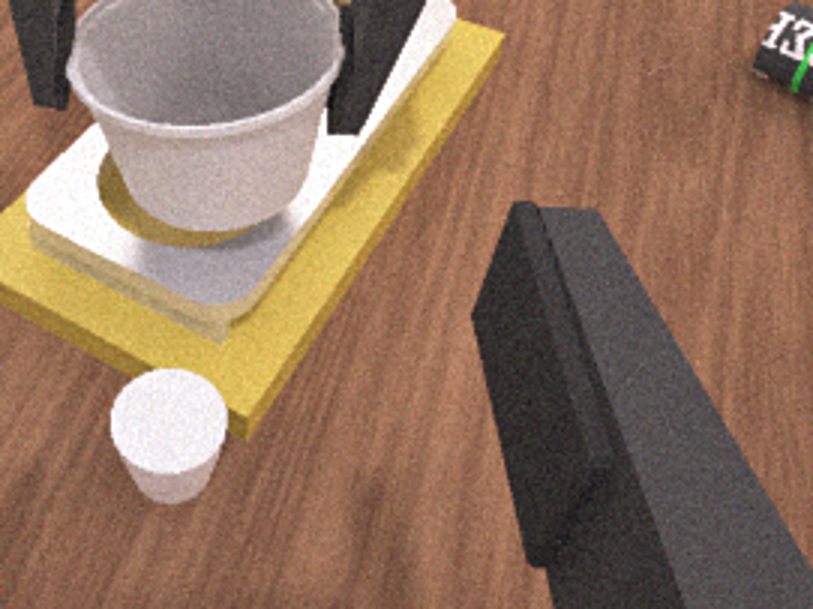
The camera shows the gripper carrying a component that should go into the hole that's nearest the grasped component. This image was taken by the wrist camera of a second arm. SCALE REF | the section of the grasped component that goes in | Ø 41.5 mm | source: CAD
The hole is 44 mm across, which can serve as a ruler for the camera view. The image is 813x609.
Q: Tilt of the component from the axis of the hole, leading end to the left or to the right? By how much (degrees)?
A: 4° right
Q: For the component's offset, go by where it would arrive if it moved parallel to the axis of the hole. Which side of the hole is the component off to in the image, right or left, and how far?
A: Right, 6.7 mm
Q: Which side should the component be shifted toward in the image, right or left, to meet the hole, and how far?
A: Left, 6.7 mm
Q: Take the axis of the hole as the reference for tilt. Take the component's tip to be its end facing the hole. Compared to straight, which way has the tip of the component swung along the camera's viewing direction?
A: Toward the camera
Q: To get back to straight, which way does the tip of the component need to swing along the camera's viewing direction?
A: Away from the camera
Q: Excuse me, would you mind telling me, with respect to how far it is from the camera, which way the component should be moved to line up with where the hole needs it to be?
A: Farther from the camera
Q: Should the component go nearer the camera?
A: No
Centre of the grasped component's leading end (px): (217, 164)
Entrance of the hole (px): (188, 176)
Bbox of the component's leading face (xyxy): [126, 105, 310, 231]
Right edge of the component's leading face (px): (309, 157)
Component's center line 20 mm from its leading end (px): (210, 94)
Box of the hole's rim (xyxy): [96, 115, 280, 246]
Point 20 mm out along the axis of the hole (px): (186, 113)
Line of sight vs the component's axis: 48°
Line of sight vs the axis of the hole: 45°
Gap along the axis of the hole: 11.7 mm
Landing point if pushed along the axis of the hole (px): (217, 200)
